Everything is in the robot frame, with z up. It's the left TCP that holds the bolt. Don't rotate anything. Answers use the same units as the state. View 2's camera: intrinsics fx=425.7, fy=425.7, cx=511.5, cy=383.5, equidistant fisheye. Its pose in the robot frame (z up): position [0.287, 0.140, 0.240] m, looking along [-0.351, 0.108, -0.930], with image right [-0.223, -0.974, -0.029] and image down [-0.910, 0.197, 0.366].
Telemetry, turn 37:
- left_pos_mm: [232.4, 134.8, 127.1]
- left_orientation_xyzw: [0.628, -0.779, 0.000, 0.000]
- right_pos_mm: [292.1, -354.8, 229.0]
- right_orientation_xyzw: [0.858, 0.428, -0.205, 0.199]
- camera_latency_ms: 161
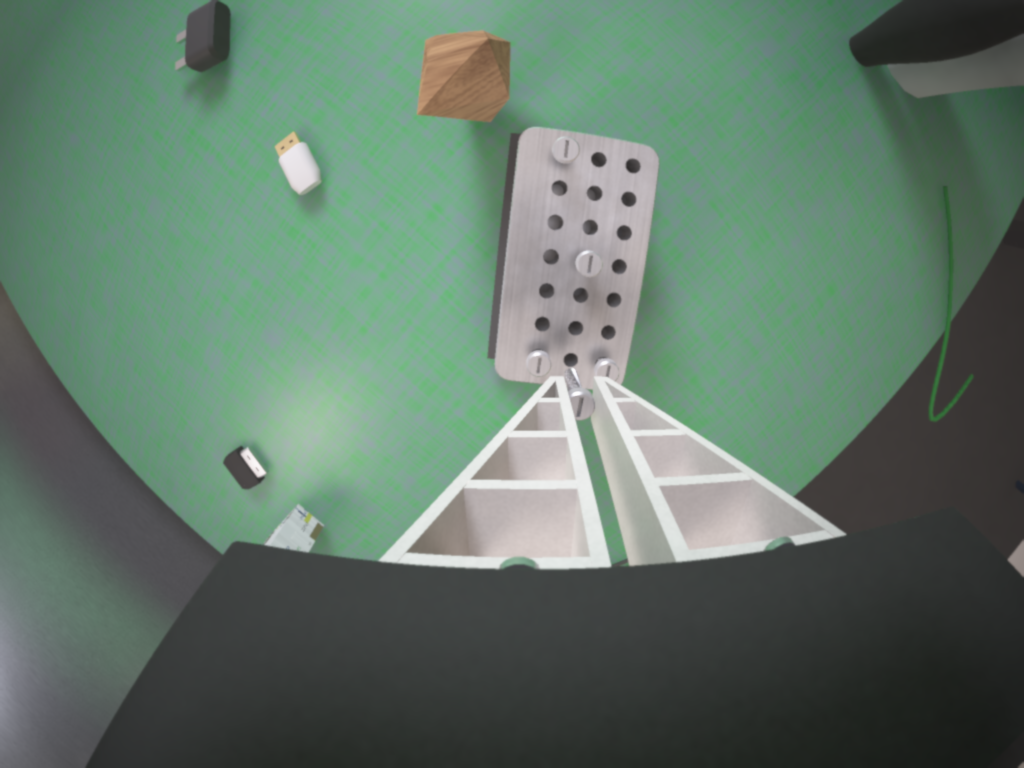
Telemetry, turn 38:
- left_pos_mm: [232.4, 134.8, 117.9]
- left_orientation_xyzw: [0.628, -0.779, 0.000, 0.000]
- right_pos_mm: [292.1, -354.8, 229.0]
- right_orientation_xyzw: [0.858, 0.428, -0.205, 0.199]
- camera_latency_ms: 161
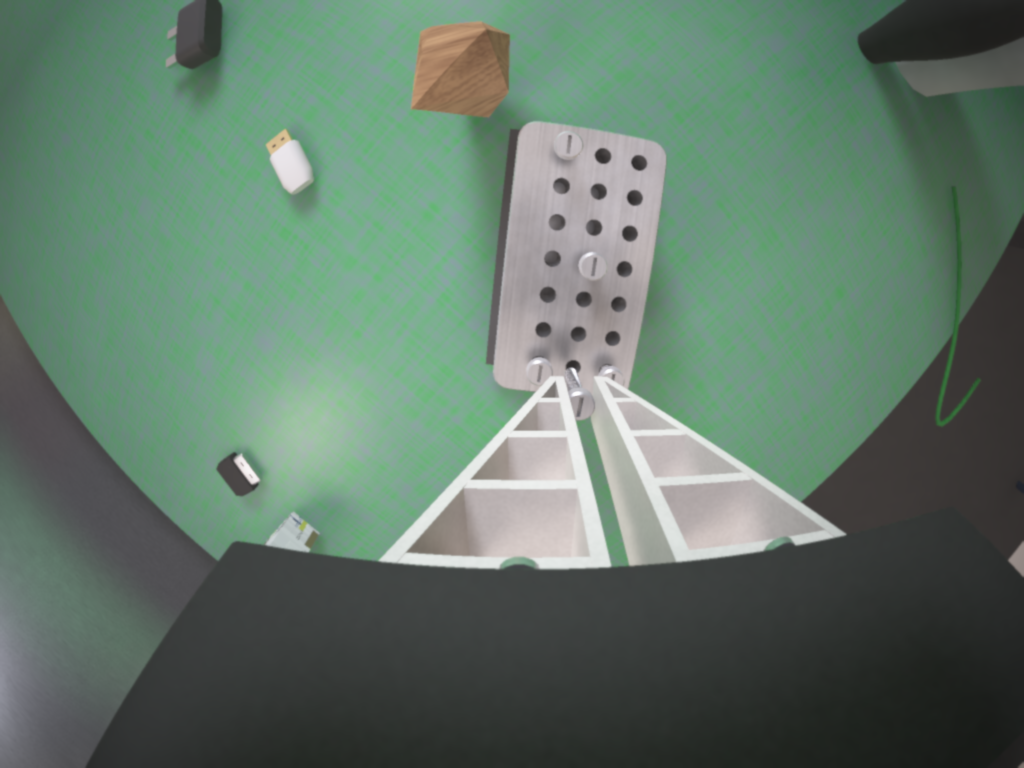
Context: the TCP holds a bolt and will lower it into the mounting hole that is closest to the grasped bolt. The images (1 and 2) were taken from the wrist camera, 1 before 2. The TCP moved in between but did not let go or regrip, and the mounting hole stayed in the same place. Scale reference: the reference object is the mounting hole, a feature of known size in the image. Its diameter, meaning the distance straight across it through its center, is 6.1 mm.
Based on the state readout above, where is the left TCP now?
[232.4, 134.8, 117.9]
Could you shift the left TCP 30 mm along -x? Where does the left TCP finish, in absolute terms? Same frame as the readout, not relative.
[202.4, 134.8, 117.9]
